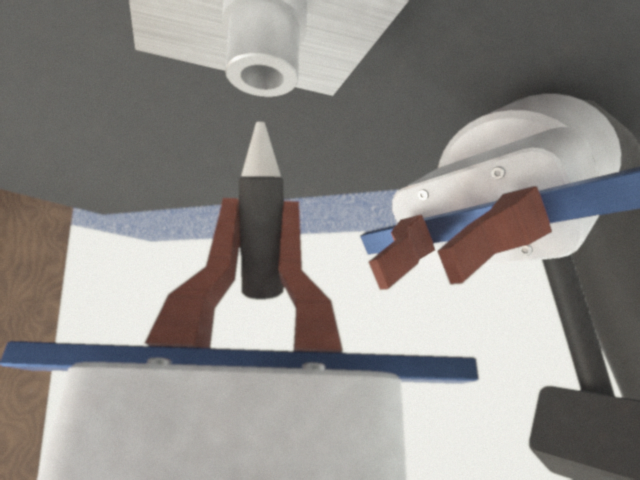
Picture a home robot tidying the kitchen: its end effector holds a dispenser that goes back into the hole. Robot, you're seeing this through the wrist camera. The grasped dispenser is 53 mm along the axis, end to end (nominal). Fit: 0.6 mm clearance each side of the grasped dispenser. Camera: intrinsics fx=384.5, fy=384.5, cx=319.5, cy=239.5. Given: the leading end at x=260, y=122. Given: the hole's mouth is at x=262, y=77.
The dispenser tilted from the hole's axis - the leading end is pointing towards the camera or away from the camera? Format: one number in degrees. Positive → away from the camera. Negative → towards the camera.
-18
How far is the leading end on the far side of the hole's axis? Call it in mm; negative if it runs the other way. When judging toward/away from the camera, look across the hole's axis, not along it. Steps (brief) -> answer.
Leading end at x=260, y=122, hole at x=262, y=77
Gap along the axis ≈ 14.1 mm
Pushed straight in, it lands at x=262, y=79
Its miss has a component of 1.5 px away from the camera
Scale that way ≈ 1.88 px/mm
Offset = 1.5 / 1.88 = 0.8 mm
=> 0.8
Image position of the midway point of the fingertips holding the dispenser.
x=263, y=209
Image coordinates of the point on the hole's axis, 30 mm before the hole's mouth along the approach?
x=257, y=172
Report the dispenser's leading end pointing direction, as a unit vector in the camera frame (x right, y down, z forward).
[0.01, -0.99, -0.16]
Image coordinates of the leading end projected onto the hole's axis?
x=260, y=121
